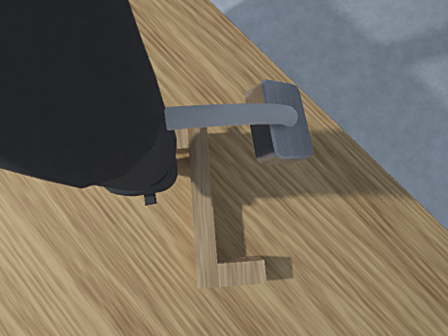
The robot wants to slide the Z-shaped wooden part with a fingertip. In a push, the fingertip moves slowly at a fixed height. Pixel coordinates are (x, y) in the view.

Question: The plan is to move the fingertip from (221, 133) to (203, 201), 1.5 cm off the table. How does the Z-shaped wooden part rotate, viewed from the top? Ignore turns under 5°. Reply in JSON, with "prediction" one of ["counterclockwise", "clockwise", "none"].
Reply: {"prediction": "counterclockwise"}
